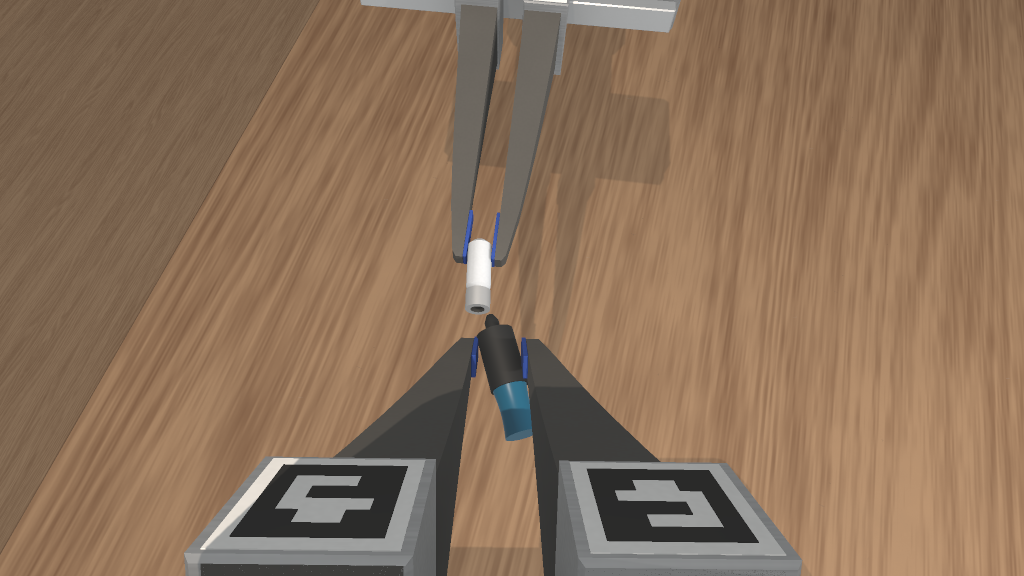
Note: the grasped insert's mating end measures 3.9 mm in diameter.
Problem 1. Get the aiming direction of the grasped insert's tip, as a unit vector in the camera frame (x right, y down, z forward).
[-0.26, -0.86, 0.43]
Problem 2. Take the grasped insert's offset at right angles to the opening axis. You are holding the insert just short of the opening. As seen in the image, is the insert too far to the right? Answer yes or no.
Yes
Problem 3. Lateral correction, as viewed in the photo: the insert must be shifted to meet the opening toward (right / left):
Left
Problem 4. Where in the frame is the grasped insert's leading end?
[489, 315]
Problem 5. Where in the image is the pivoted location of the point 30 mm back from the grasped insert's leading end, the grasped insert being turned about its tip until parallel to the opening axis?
[486, 425]
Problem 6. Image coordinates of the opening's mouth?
[477, 309]
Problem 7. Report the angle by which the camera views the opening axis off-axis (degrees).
65 degrees
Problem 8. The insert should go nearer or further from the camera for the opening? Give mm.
Further, 20.4 mm.
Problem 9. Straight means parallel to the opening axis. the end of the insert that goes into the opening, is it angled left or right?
left
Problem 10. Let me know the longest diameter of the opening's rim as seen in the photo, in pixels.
13 px
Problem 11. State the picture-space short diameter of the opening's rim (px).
6 px
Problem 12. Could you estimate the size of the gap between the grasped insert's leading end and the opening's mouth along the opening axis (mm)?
11.1 mm
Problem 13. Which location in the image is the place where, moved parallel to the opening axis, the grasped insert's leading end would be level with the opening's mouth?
[490, 279]
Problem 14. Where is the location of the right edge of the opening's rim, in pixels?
[484, 309]
